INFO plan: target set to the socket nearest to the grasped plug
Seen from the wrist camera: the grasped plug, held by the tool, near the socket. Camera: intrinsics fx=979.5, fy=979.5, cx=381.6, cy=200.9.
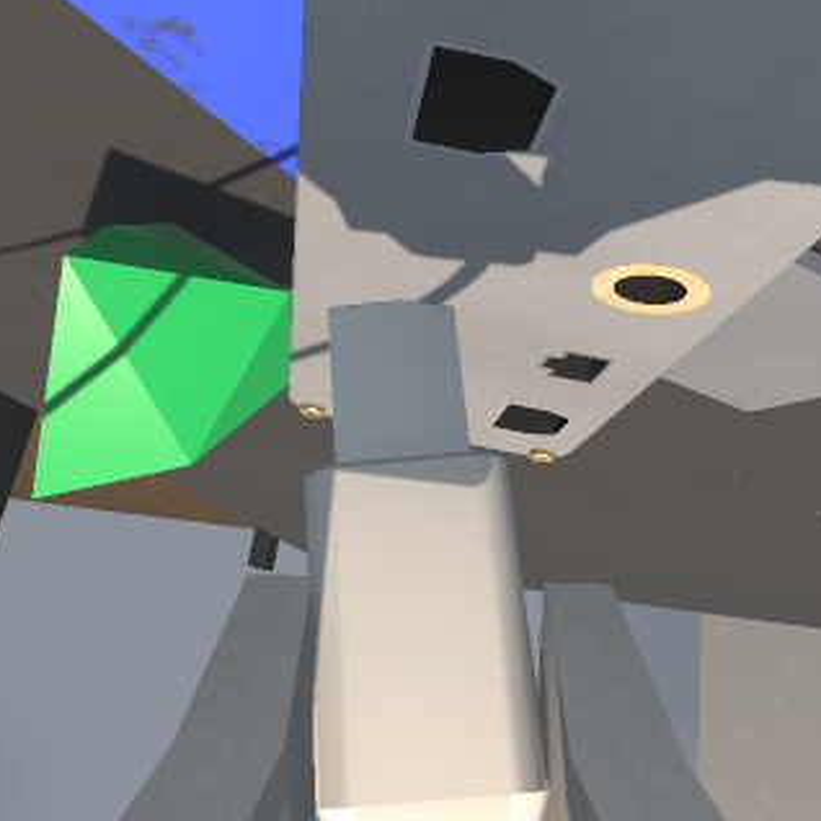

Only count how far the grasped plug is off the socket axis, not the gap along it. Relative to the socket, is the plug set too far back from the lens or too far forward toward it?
Too far back from the lens, 9.2 mm.
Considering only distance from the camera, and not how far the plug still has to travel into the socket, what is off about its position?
It is too far from the camera
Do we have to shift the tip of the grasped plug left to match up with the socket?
No
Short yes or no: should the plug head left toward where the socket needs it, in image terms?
No
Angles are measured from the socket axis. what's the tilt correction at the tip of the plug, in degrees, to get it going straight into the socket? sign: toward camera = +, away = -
+2.0°
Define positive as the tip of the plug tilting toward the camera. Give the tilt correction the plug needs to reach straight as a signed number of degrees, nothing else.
2.0
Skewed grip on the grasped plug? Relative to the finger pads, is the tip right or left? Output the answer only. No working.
Left
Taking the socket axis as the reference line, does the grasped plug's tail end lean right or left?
Right
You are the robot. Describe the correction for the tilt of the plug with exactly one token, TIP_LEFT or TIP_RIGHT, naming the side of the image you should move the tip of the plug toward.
TIP_RIGHT
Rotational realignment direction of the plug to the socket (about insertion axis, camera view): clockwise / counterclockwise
clockwise
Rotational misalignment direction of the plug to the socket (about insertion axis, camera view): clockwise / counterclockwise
counterclockwise
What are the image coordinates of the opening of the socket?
(482, 108)
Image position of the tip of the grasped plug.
(395, 333)
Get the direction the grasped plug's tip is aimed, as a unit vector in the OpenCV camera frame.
[-0.07, -0.87, 0.50]
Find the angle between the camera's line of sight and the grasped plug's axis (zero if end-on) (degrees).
68.0
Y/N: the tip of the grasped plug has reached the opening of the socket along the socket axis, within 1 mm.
No
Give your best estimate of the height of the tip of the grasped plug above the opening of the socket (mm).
22.1
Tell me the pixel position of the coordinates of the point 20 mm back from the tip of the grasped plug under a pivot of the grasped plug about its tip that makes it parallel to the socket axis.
(359, 540)
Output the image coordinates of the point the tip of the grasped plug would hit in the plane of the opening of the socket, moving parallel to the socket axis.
(428, 147)
